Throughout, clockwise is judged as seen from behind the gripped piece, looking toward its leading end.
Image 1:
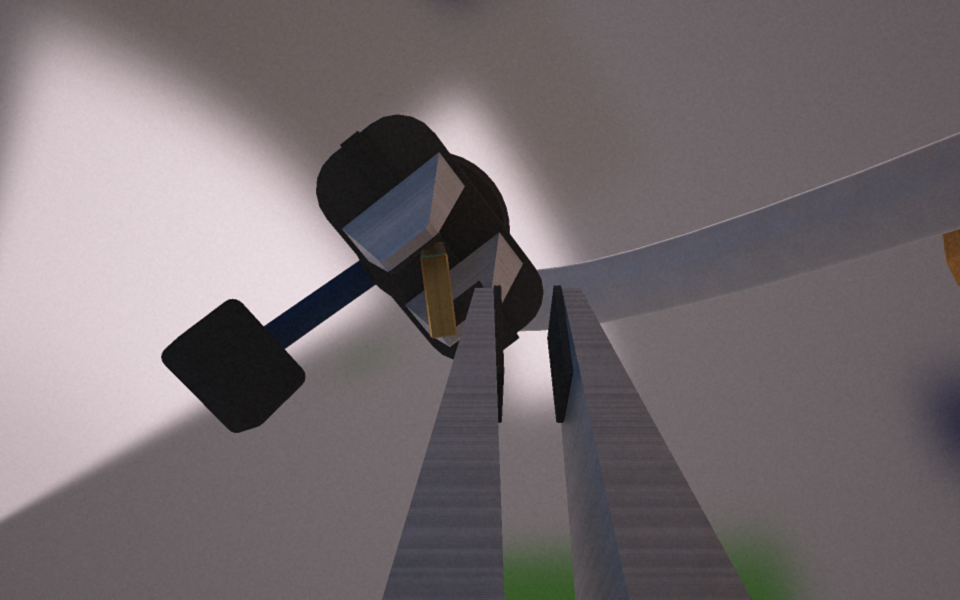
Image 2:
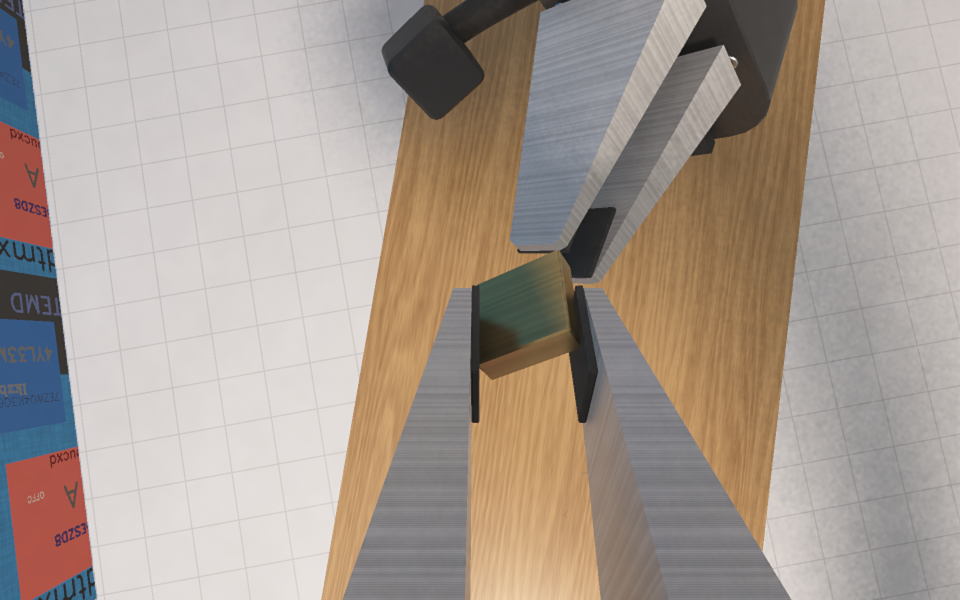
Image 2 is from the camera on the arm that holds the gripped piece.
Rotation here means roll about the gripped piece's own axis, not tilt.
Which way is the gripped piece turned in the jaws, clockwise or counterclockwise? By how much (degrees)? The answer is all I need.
Counterclockwise, 31°
